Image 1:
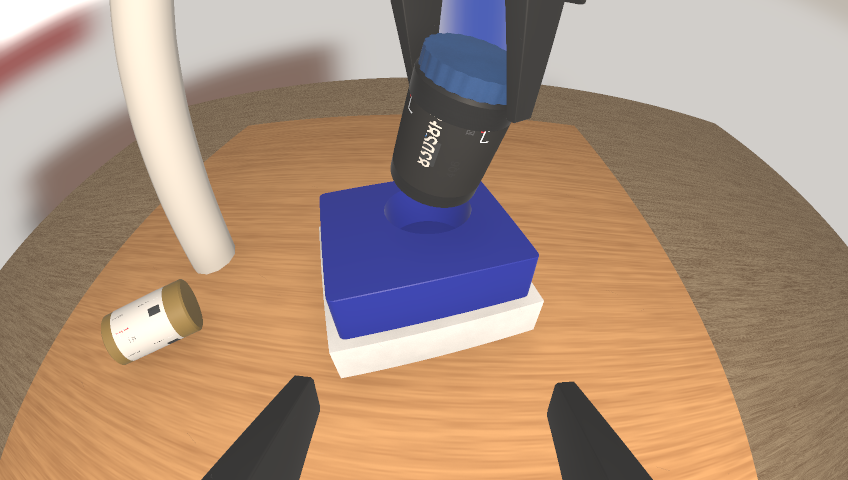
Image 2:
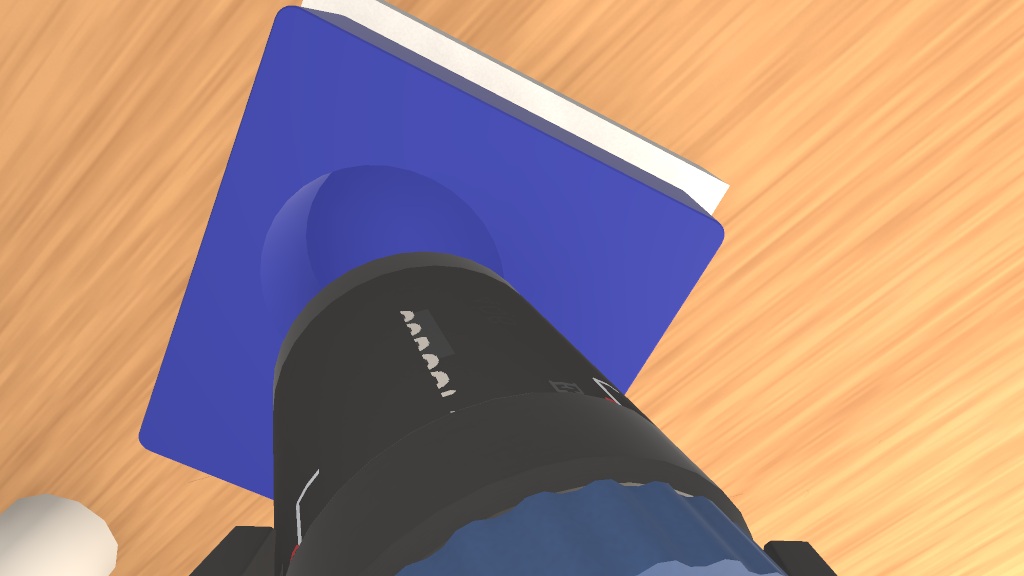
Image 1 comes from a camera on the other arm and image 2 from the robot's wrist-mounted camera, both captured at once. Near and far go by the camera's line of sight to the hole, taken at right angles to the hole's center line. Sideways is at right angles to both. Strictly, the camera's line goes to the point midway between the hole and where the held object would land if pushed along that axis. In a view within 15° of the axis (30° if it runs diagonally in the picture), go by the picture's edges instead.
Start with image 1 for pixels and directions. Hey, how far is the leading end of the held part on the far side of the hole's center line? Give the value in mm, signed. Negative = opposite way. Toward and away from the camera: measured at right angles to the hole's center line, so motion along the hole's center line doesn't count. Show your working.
Image 1: leading end at [433, 175], hole at [427, 207]
Image 2: leading end at [414, 376], hole at [382, 287]
Let g be the gap along the axis, d the offset away from image 1's camera, and s the offset to the right in image 1
s ≈ 4.6 mm
In image 1 it looks 22.3 mm out along the axis: 0.83 g + 0.56 d - 0.01 s = 22.3
In image 2 it looks 16.9 mm across the axis (right is positive): -0.99 d + 0.16 s = 16.9
Solving: g = 37.9 mm, d = -16.3 mm
Answer: -16.3

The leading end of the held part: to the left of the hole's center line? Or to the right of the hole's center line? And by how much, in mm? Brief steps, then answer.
Leading end at [433, 175], hole at [427, 207]
Gap along the axis ≈ 37.8 mm
Pushed straight in, it lands at [433, 219]
Its miss has a component of 5.9 px right
Scale that way ≈ 1.28 px/mm
Offset = 5.9 / 1.28 = 4.6 mm
Answer: 4.6 mm right

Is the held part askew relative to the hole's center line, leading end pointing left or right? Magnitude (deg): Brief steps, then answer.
Leading end at [433, 175]
50 mm back along its center line: [454, 118]
If it were straight, that would be at [433, 106]
The difference has a component of 20.0 px right
At about 1.64 px/mm, that's 20.0 / 1.64 = 12.2 mm
Its rear end leans asin(12.2 / 50) = 14° that way, so its leading end points left
Answer: 14° left

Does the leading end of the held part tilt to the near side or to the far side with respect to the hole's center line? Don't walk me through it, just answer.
Far side
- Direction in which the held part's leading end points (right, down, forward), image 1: [-0.24, 0.50, 0.83]
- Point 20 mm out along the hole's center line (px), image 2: [365, 315]
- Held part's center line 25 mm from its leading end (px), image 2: [440, 433]
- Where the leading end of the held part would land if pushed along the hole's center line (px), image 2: [436, 313]
